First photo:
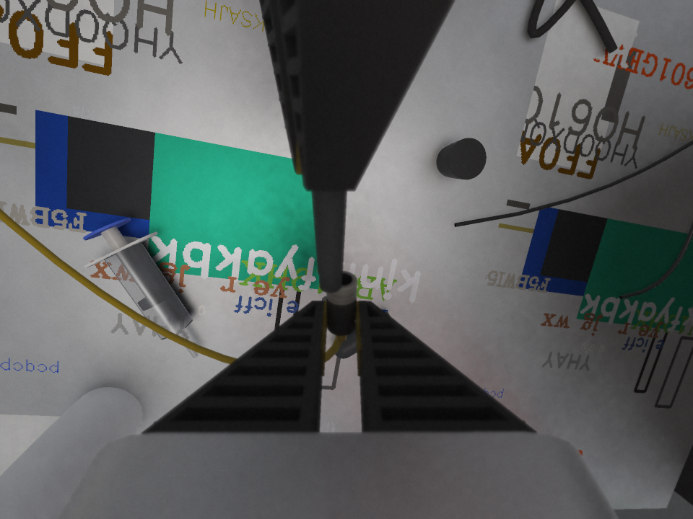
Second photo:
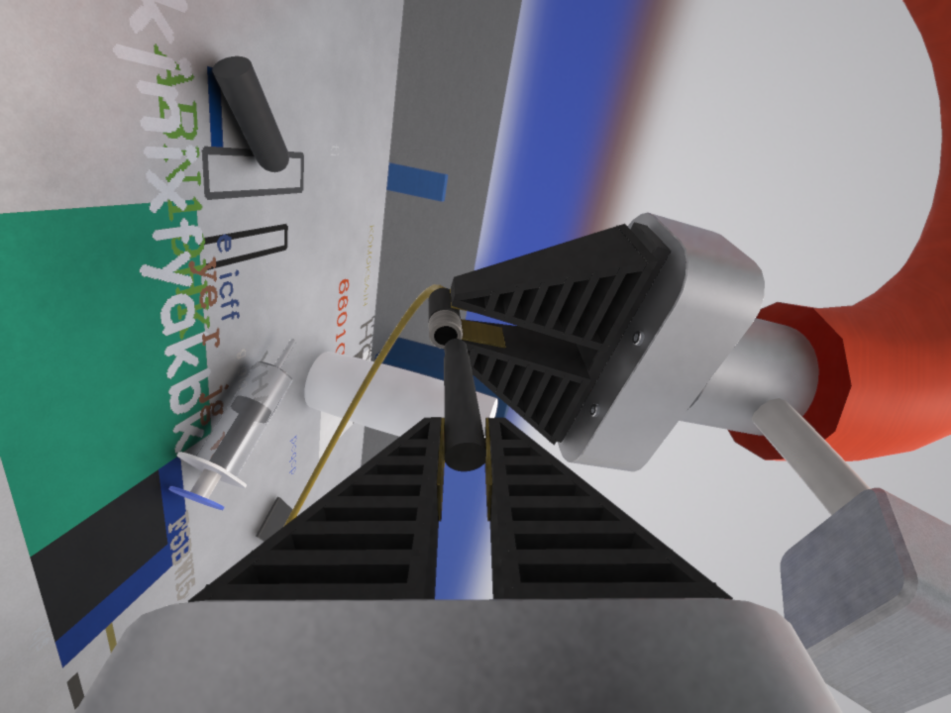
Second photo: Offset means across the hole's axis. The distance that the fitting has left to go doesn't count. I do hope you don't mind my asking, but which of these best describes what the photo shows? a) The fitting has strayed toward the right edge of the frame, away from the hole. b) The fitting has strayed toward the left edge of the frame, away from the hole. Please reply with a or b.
a

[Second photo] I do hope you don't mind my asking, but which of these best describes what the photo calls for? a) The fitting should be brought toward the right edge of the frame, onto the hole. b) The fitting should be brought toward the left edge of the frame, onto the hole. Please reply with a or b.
b

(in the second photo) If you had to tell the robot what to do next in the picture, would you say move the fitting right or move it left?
I'd say move it left.

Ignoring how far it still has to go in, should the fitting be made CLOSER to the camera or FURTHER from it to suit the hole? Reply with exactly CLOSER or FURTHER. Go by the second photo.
CLOSER
